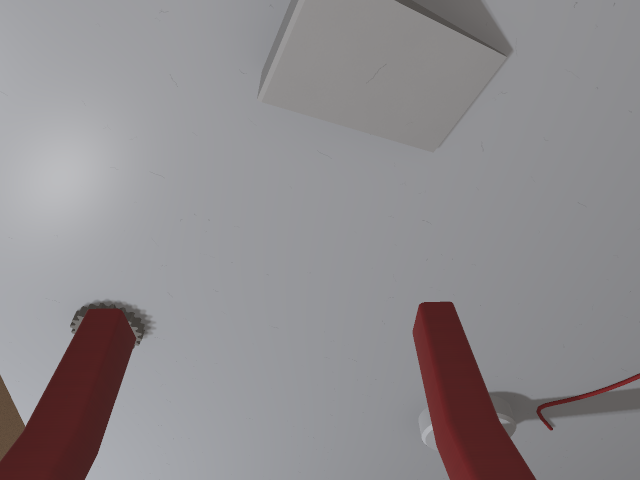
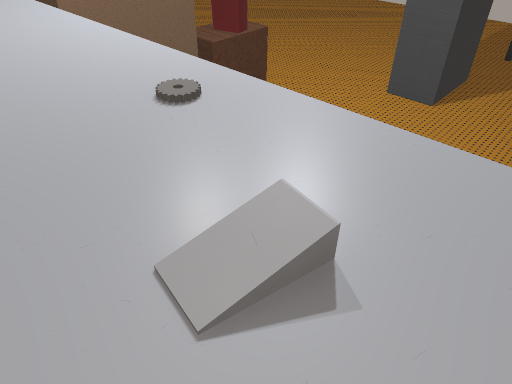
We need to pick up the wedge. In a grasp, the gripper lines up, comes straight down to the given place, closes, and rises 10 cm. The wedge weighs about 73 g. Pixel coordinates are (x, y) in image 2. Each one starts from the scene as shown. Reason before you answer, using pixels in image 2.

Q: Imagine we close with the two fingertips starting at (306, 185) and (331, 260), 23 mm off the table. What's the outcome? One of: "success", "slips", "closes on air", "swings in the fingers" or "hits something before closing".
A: Way in: clear.
The fingers overlap it by 6 mm from their tips.
They meet a corner or a slope.
That's too steep for friction to hold.
Answer: slips

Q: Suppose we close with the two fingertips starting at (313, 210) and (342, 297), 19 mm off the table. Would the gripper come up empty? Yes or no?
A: Way in: a finger hits the wedge at (308, 198).
Answer: Yes
